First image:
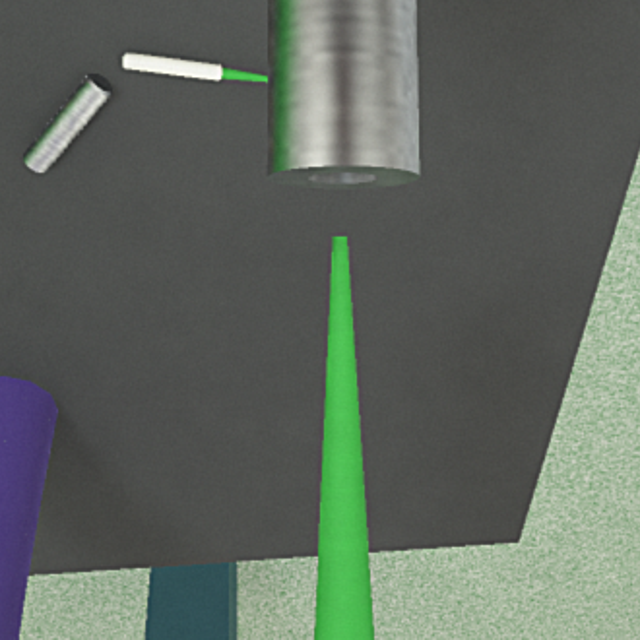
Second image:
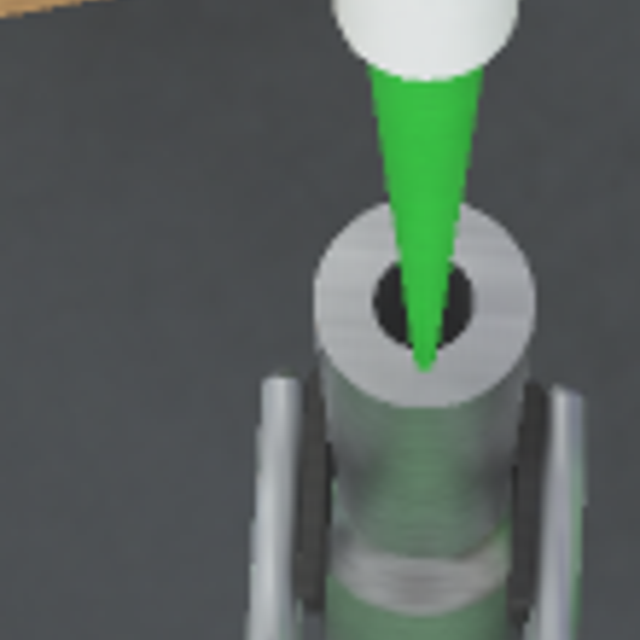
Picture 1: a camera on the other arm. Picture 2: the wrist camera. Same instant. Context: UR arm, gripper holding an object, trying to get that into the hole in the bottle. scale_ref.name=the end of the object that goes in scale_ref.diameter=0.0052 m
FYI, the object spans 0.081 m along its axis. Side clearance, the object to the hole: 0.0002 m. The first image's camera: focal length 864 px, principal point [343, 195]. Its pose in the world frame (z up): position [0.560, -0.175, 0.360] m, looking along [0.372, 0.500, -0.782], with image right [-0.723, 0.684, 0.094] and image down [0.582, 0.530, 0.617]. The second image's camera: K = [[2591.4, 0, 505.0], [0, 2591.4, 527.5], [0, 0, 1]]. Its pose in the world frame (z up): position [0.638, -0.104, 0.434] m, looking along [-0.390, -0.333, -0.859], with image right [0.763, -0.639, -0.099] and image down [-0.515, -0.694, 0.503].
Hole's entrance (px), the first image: [343, 178]
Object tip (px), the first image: [339, 236]
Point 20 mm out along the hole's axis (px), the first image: [345, 433]
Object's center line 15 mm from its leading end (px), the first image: [342, 441]
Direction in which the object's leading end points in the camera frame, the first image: [-0.01, -1.00, 0.04]
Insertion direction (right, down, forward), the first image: [-0.01, -0.99, 0.13]
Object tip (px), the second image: [424, 362]
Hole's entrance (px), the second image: [424, 301]
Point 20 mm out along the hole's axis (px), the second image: [424, 168]
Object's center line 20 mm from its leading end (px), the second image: [425, 193]
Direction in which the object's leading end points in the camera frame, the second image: [-0.03, 0.32, 0.95]
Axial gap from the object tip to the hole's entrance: 5.1 mm
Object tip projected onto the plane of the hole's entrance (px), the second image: [424, 389]
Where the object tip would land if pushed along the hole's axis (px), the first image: [339, 168]
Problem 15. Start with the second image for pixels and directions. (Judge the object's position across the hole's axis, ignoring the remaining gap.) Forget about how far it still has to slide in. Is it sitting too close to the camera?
Yes
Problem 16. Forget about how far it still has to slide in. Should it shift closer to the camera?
No
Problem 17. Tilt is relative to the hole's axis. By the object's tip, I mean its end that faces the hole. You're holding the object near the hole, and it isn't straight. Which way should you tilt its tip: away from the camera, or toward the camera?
away
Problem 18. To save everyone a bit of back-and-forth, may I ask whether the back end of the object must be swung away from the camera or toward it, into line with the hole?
Toward
